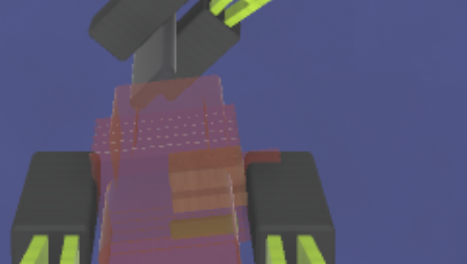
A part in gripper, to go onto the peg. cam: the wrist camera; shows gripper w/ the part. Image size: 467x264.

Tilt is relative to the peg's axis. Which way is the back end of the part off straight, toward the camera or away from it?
Toward the camera, by 4°.
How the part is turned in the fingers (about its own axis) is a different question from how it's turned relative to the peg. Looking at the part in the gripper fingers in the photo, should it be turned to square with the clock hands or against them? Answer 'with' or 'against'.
with
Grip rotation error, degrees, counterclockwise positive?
+7°
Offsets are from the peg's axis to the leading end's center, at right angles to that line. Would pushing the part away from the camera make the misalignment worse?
No
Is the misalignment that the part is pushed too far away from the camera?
No
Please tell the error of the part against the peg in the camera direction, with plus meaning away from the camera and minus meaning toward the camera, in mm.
-4.1 mm
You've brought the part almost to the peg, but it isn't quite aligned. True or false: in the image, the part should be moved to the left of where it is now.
True
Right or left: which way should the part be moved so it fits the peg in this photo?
left
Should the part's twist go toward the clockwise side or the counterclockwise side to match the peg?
counterclockwise
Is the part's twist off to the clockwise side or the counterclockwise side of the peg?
clockwise
